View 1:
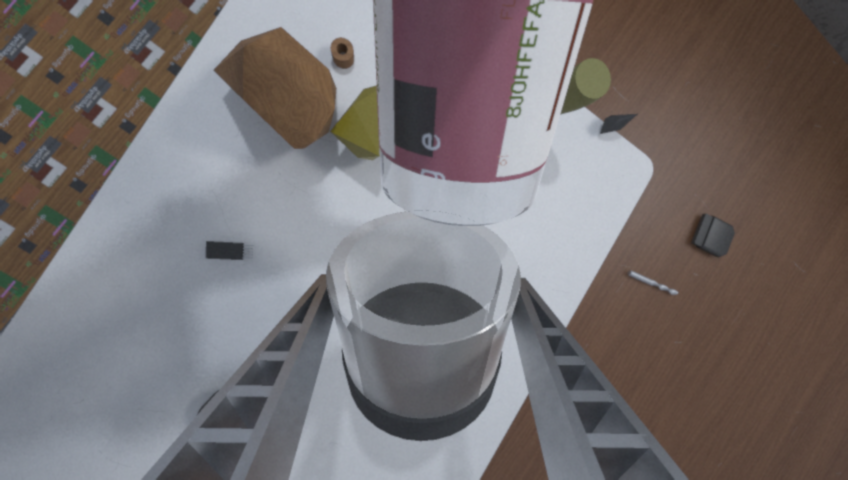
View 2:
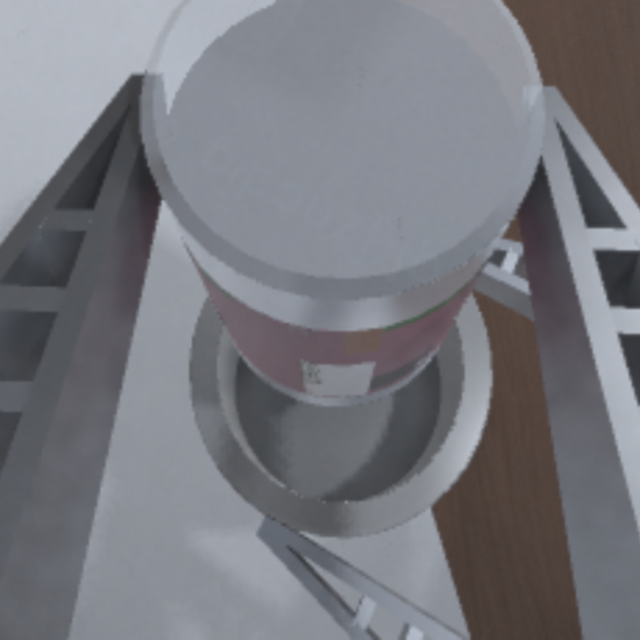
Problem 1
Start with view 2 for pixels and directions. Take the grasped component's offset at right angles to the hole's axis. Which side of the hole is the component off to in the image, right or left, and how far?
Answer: Left, 1 mm
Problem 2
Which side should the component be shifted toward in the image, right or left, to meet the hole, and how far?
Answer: Right, 1 mm
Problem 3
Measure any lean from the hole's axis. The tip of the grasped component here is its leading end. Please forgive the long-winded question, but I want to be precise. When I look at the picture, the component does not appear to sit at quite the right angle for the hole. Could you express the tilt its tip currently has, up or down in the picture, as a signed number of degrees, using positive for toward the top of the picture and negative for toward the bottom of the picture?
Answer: -2°
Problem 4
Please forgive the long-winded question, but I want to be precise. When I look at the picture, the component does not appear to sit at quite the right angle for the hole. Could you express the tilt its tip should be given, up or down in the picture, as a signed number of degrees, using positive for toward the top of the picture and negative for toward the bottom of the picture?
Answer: +2°
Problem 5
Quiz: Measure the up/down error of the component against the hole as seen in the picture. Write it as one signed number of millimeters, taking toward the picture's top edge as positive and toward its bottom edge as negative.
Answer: +13 mm
